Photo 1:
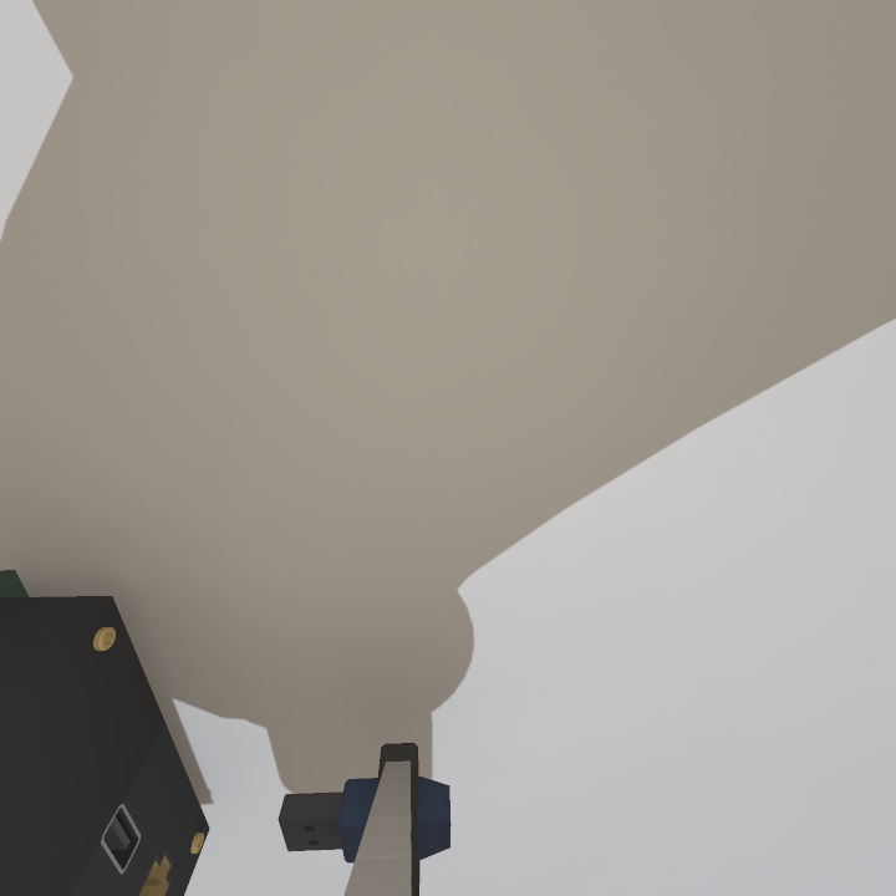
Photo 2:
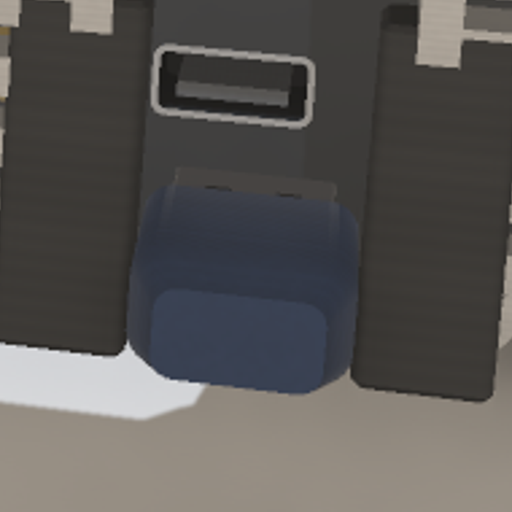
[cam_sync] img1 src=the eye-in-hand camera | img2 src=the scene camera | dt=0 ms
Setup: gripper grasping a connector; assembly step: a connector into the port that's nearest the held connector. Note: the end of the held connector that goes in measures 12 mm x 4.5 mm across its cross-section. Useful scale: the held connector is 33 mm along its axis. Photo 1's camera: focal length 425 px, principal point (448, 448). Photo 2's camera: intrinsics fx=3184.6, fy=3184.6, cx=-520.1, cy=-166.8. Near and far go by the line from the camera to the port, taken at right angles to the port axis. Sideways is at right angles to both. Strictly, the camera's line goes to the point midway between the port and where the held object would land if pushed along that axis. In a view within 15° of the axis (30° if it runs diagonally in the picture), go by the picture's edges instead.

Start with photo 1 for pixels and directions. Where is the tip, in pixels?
(286, 823)
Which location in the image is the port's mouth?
(121, 838)
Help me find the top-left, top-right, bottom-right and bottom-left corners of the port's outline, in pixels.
(120, 806), (139, 839), (123, 871), (102, 838)
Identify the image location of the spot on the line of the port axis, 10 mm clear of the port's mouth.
(172, 837)
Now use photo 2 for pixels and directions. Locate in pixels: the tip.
(253, 200)
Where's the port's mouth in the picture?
(232, 86)
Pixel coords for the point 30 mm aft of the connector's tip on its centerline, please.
(239, 326)
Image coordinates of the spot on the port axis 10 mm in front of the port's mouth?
(226, 115)
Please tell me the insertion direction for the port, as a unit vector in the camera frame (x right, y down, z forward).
[0.27, -0.18, 0.95]
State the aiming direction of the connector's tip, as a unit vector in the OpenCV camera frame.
[0.26, -0.18, 0.95]
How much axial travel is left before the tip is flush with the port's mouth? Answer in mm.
33 mm
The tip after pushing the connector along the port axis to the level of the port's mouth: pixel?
(270, 92)
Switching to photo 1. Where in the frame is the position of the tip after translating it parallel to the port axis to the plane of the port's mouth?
(117, 828)
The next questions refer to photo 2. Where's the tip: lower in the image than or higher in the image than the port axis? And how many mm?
0 mm
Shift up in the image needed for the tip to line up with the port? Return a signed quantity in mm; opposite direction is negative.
0
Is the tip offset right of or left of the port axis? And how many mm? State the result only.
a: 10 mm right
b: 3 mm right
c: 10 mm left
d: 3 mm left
b
